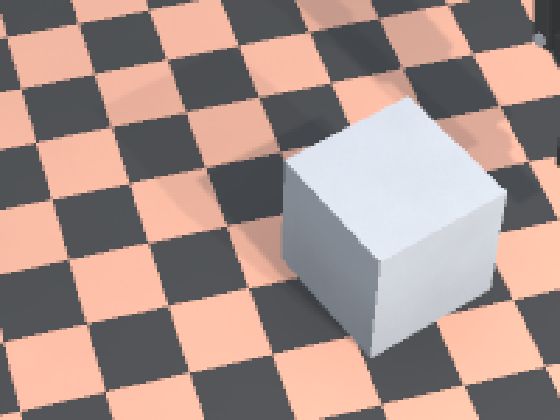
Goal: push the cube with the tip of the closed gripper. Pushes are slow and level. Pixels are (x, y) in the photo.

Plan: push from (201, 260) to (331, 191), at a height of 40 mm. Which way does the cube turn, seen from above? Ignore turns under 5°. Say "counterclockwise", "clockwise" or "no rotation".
clockwise
